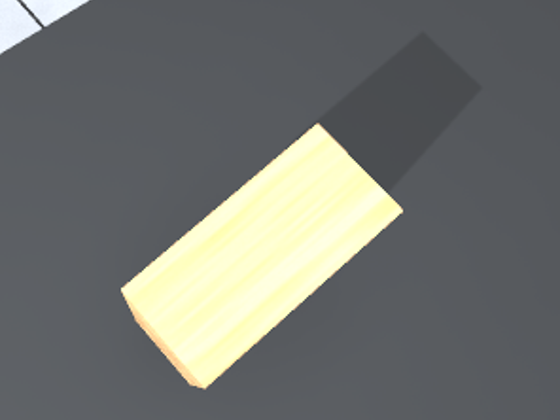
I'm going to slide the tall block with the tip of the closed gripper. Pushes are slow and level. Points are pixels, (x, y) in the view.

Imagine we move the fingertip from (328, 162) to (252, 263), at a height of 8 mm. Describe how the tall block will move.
It slides along with almost no turn.
